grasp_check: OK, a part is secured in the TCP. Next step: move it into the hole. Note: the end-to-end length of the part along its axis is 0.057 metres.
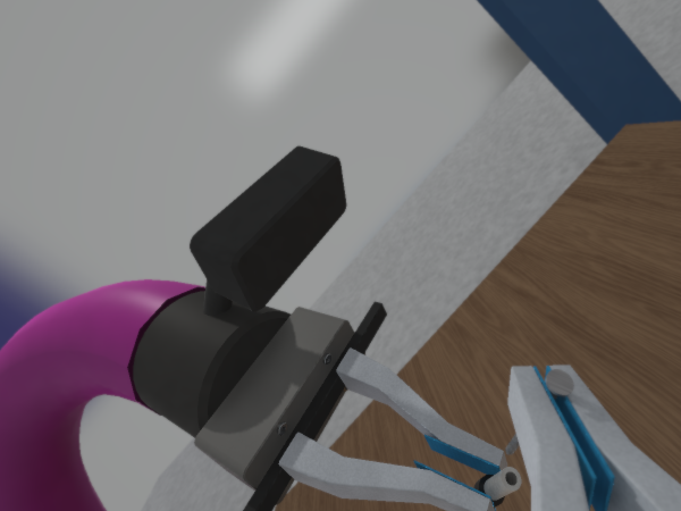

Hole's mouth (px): [511, 478]
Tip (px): [507, 453]
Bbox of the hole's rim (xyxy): [505, 471, 517, 485]
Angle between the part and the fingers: 64°
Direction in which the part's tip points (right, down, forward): [0.02, 0.71, 0.71]
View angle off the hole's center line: 21°

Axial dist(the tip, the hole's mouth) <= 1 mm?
Yes
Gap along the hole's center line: 0.2 mm
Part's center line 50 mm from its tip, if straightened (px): [572, 403]
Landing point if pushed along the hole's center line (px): [506, 453]

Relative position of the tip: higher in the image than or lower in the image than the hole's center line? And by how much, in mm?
Higher, 6.7 mm

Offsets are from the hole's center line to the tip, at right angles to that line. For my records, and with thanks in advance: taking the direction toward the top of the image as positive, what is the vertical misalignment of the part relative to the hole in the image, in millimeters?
+6.7 mm

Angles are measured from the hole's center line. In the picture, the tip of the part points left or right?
right

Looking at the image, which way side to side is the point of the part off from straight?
Right

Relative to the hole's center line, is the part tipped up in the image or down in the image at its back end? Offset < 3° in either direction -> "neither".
neither

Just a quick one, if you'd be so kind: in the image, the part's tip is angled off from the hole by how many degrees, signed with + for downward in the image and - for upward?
+2°
